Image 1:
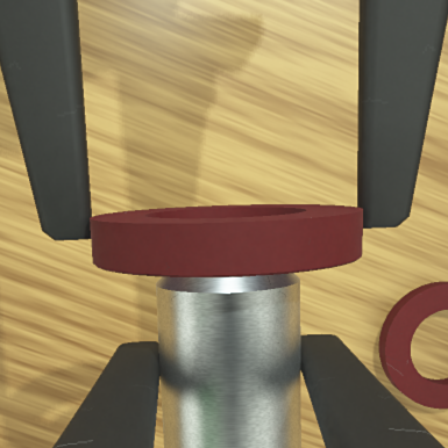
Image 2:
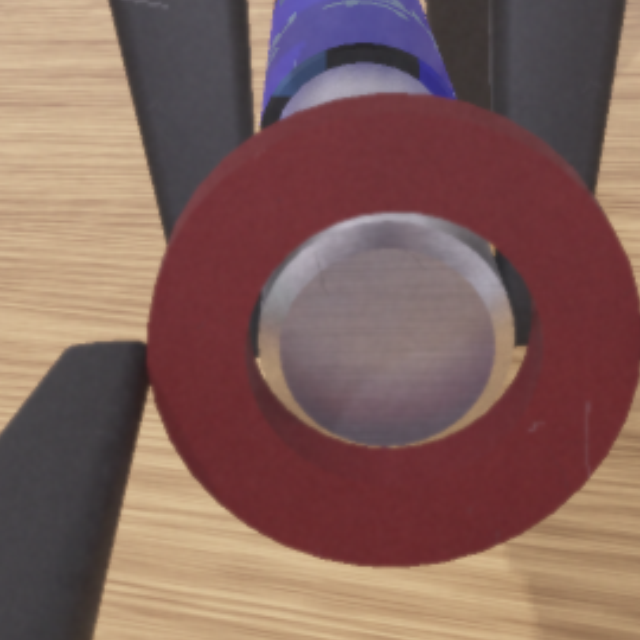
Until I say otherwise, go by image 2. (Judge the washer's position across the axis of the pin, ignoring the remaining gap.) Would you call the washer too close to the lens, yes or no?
Yes
